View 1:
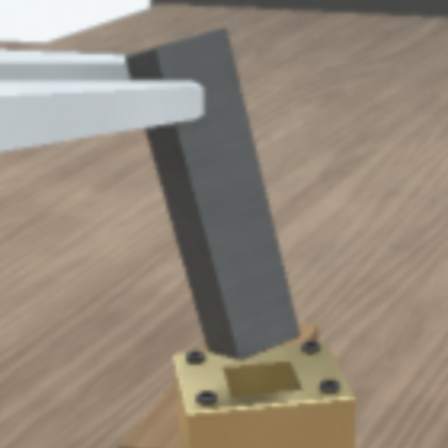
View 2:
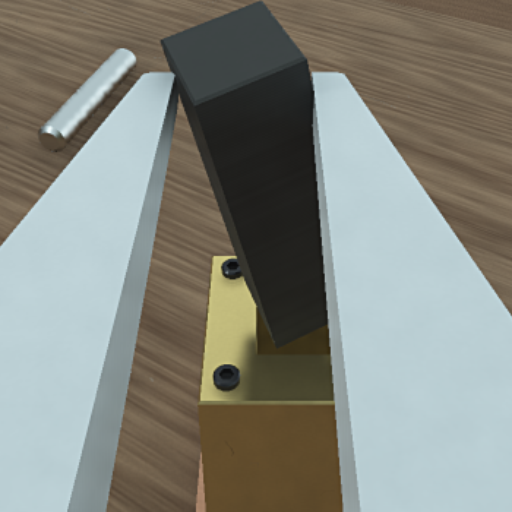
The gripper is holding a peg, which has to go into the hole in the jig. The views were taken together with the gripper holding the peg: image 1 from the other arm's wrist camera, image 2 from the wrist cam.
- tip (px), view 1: (254, 345)
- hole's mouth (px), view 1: (261, 378)
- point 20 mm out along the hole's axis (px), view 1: (259, 302)
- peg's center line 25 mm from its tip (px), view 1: (227, 244)
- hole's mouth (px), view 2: (297, 321)
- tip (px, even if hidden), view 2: (298, 297)
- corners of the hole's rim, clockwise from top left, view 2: (256, 291), (335, 291), (342, 354), (255, 354)
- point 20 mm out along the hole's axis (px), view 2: (299, 253)
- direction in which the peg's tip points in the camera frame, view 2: [0.18, 0.72, 0.67]
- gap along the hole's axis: 9 mm
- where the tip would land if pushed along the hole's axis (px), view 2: (298, 327)
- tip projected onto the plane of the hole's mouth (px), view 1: (255, 379)
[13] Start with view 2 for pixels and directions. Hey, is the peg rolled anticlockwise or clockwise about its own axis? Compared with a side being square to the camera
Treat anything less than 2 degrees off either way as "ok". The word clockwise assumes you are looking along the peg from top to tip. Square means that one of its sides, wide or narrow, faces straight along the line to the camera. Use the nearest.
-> anticlockwise
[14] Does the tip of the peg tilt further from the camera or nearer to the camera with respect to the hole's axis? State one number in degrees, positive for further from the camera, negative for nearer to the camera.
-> 12
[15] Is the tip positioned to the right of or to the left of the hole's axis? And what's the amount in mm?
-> 0 mm
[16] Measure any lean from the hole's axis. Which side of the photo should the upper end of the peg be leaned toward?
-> The right.
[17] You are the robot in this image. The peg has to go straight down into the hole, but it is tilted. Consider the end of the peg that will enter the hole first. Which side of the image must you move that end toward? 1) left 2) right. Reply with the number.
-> 1
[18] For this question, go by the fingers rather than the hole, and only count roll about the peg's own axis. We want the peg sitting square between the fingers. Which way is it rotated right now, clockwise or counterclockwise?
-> Right now it's rotated counterclockwise, by 23°.
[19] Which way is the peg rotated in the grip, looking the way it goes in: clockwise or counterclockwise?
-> counterclockwise
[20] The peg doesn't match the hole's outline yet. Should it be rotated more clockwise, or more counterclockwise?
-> It should be rotated more clockwise.
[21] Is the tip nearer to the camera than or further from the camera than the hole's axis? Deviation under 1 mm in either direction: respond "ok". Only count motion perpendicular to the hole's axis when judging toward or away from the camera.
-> nearer
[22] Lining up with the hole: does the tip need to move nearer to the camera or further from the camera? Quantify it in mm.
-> 2 mm further
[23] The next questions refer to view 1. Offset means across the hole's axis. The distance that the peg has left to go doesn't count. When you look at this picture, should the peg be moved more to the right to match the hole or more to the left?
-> right
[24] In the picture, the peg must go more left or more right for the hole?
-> More right
